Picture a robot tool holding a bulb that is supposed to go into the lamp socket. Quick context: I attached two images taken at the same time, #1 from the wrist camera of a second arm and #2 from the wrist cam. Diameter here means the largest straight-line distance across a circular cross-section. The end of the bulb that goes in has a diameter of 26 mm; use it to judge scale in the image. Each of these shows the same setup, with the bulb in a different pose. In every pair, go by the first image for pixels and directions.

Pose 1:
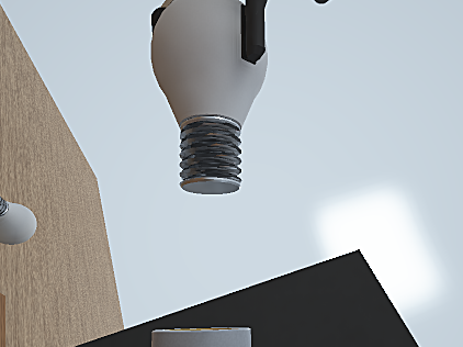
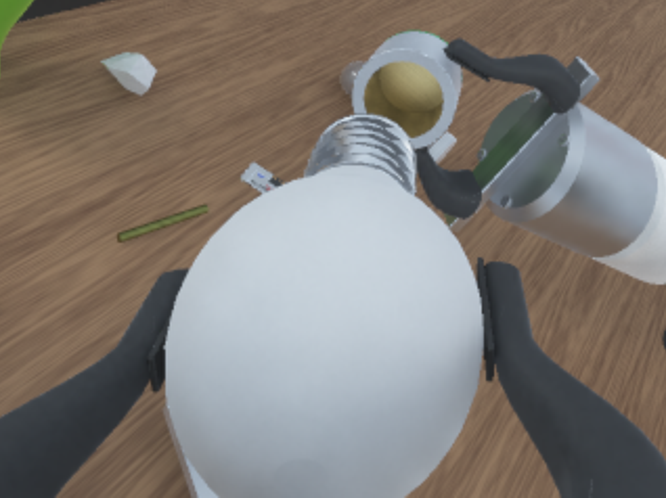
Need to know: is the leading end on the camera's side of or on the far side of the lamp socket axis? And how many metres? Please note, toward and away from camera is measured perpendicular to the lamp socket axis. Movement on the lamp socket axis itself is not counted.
Far side, 0.0020 m

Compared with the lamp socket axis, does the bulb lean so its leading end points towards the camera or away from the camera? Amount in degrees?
Away, 9 degrees

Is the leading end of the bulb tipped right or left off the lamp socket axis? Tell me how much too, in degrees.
Right, 1 degree

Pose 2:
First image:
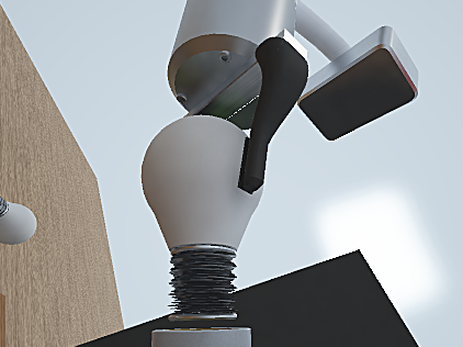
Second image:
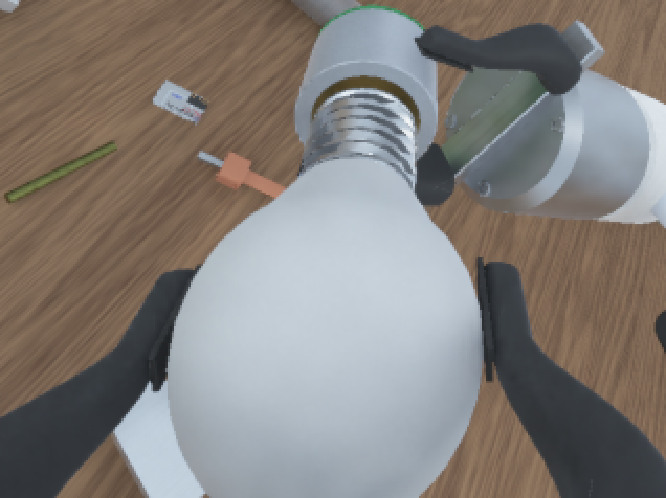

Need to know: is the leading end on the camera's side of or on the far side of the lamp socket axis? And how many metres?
Far side, 0.0001 m

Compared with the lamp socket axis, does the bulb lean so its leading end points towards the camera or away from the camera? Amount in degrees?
0 degrees

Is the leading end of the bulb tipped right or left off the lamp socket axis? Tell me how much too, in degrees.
0 degrees
